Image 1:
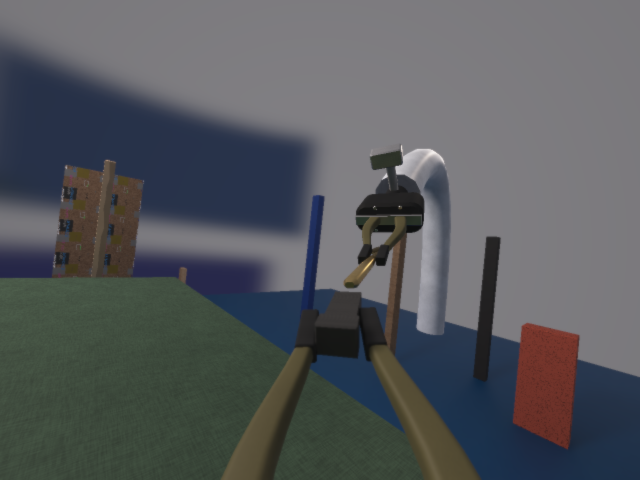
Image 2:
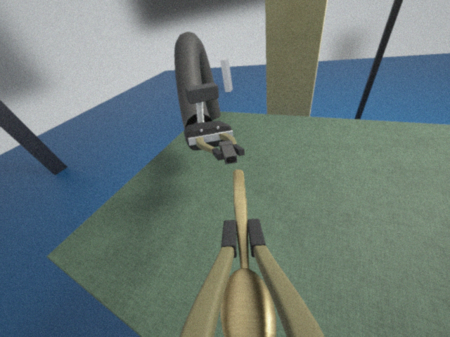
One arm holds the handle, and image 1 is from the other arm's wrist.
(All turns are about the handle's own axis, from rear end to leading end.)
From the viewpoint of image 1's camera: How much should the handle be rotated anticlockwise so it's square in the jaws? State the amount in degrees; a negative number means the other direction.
-9

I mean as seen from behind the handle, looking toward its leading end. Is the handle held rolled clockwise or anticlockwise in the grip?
clockwise
